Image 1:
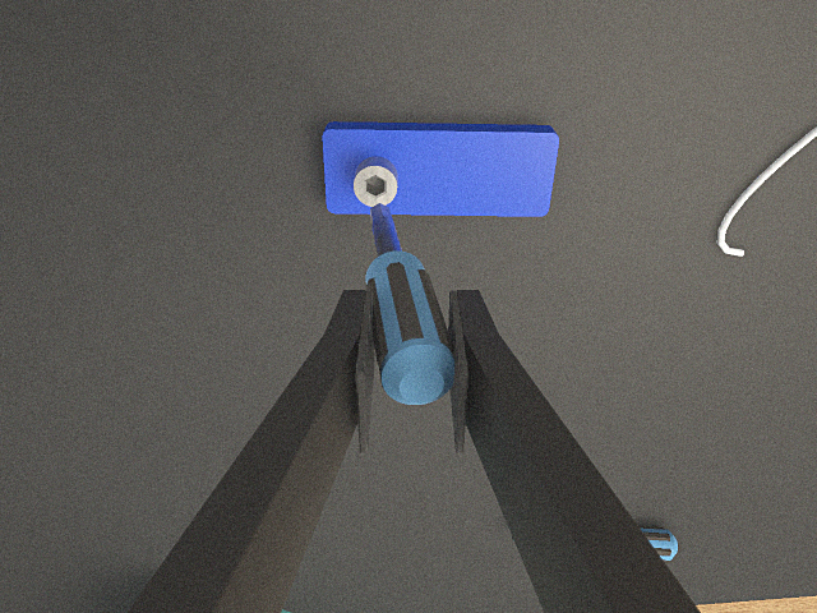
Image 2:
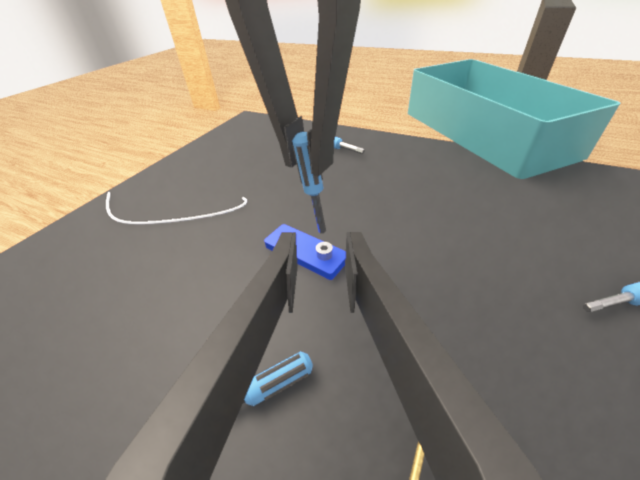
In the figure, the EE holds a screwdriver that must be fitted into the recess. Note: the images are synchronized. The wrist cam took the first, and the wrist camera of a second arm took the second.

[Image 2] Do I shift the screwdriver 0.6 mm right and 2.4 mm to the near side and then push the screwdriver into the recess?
No. Swing the screwdriver's tail end 6.9° right and 3.9° to the near side, pivoting on its tip. Then make that move, and push it straight in.
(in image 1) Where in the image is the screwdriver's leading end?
(379, 212)
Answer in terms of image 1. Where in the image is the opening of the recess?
(375, 186)
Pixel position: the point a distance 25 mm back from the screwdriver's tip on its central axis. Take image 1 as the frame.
(389, 250)
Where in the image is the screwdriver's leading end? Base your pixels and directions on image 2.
(322, 231)
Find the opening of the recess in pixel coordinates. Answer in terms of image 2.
(324, 247)
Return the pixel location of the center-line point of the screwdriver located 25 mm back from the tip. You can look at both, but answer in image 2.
(317, 205)
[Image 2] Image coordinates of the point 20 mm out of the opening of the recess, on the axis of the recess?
(323, 229)
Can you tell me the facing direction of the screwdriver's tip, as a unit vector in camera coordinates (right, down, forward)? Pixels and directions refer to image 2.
[0.17, 0.77, 0.62]
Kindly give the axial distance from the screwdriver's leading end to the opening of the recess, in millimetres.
15.6
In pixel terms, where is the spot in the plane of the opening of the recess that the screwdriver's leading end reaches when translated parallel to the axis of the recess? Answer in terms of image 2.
(323, 245)
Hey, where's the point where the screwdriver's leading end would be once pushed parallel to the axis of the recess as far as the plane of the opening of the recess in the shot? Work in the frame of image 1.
(381, 191)
